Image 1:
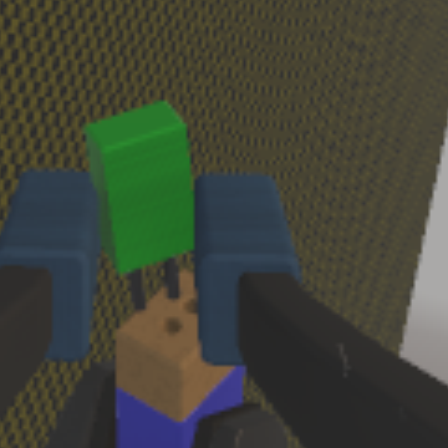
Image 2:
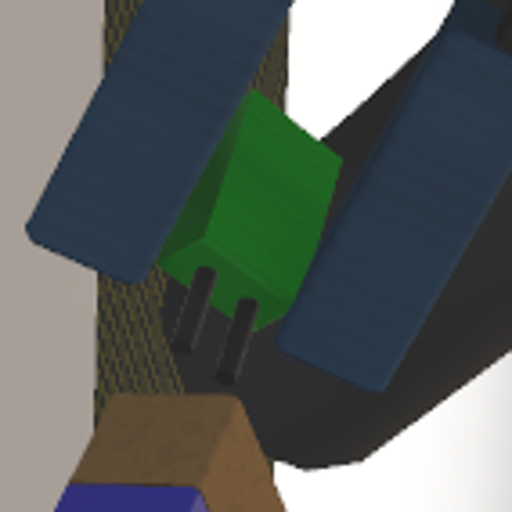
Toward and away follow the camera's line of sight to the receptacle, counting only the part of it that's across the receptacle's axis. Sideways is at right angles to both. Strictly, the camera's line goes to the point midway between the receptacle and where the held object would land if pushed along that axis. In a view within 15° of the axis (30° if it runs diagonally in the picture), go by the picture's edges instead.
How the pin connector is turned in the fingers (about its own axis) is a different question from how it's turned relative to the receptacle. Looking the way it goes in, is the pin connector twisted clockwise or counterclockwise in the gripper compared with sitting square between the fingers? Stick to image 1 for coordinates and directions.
It's twisted counterclockwise in the gripper.
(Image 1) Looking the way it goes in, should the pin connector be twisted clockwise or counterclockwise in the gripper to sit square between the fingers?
It should be twisted clockwise in the gripper.
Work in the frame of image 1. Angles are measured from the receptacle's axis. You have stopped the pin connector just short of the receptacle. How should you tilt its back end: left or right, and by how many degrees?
Right, 6°
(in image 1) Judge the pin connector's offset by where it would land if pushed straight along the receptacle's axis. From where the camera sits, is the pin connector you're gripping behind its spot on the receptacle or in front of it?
In front
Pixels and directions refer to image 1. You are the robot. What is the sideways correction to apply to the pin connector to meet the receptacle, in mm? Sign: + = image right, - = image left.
+2 mm
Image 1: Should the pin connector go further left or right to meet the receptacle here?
right
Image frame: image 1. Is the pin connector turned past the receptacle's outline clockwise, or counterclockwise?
clockwise
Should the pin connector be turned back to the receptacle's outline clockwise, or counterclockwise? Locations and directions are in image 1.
counterclockwise
